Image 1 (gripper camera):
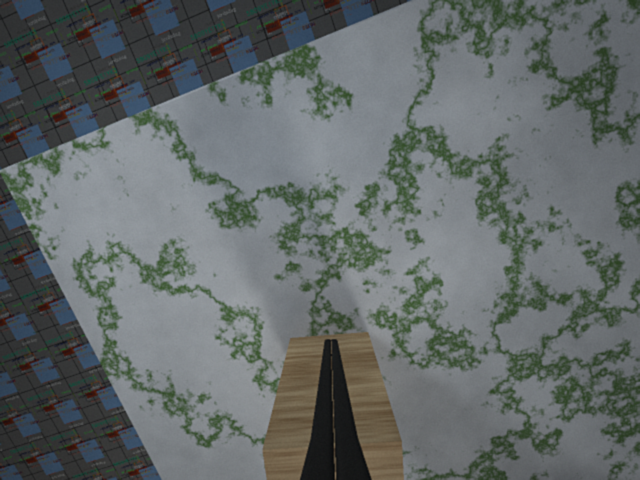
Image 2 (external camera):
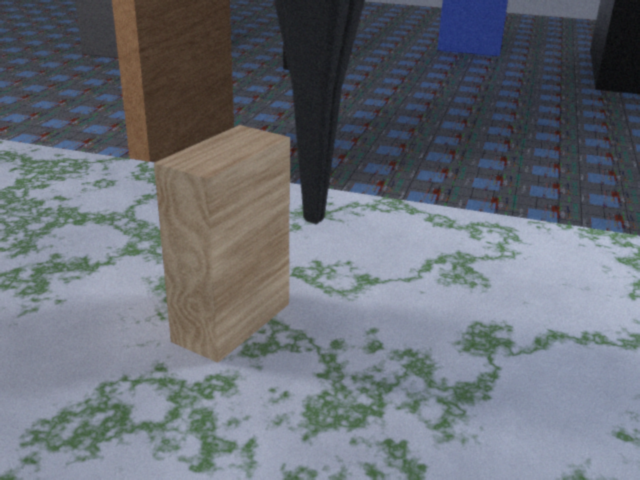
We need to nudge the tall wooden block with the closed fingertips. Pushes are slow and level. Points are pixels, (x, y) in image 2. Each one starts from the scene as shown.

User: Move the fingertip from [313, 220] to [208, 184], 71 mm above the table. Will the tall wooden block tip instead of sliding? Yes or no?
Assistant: Yes

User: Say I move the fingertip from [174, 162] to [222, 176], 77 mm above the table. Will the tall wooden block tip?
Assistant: Yes.
